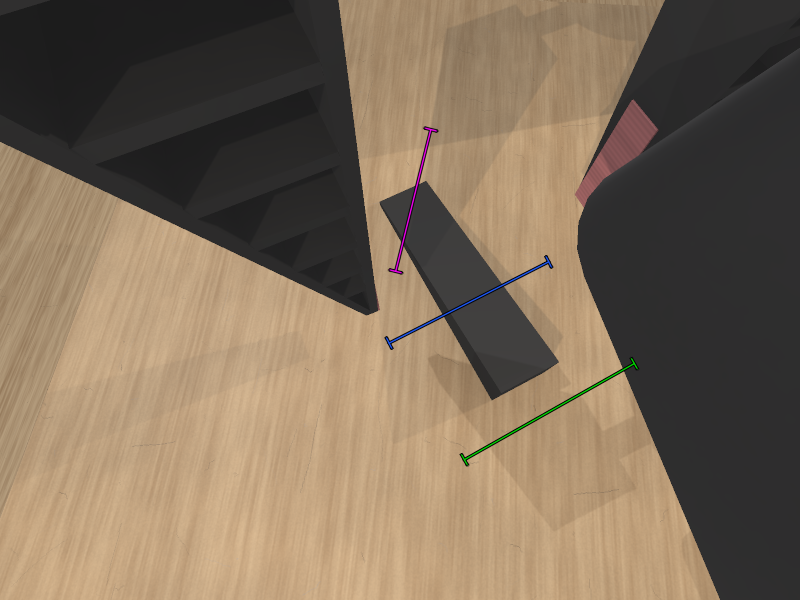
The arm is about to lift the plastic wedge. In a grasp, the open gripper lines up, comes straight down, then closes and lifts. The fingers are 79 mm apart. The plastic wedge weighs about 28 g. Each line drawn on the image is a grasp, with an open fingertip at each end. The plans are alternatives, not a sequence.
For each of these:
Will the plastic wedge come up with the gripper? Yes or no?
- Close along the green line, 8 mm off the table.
No
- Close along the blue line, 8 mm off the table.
Yes
